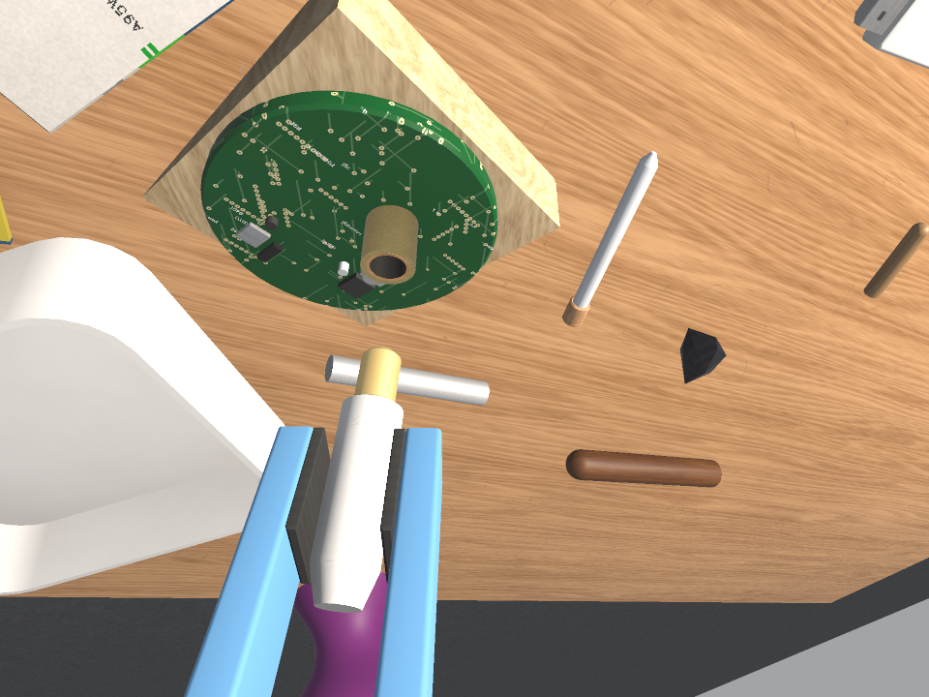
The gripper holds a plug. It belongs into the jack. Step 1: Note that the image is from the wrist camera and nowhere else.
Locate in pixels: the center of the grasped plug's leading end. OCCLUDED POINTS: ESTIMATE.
(382,353)

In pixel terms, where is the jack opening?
(388,267)

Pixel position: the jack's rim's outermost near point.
(389,255)

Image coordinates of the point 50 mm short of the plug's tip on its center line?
(341,585)

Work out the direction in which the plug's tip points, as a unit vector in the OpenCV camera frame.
[0.08, -0.84, 0.54]

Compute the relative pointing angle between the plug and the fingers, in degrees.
20.8°

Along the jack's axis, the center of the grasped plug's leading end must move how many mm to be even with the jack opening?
29.5 mm

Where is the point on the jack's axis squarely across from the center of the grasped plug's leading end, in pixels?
(378,366)

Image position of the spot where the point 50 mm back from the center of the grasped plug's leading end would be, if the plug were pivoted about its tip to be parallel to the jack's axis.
(360,587)

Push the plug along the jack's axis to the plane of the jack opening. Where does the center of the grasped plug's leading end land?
(392,252)

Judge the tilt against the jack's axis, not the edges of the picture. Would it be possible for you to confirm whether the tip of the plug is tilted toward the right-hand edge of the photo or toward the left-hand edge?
It is tilted toward the right-hand edge.

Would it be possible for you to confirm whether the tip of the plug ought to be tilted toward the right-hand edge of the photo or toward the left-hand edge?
It ought to be tilted toward the left-hand edge.

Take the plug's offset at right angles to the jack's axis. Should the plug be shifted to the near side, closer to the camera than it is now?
No

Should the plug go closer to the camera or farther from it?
Farther

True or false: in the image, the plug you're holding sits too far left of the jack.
False

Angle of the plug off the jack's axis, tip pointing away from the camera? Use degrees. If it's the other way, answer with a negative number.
0.4

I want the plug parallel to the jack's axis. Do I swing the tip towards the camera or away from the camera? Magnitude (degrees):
towards, 0.4°
